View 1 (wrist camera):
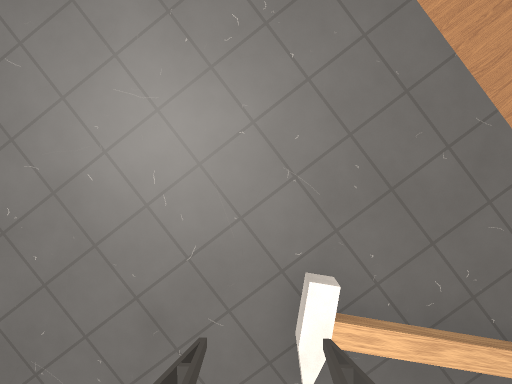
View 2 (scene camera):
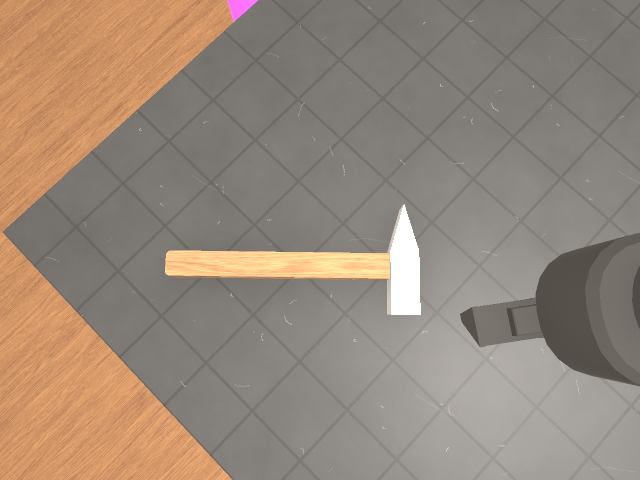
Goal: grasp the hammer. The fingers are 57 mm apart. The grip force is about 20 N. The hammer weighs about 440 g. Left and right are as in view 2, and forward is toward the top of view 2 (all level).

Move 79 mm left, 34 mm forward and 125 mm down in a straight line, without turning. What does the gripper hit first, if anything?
The hammer
